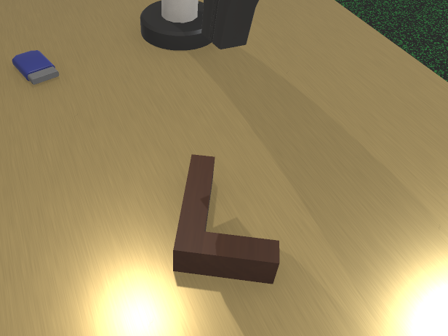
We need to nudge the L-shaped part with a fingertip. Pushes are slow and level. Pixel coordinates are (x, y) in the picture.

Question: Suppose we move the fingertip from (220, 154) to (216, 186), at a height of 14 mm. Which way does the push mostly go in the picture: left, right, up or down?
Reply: down

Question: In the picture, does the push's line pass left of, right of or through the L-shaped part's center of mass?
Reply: Through it

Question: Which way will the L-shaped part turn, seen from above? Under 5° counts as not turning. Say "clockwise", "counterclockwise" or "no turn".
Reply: no turn
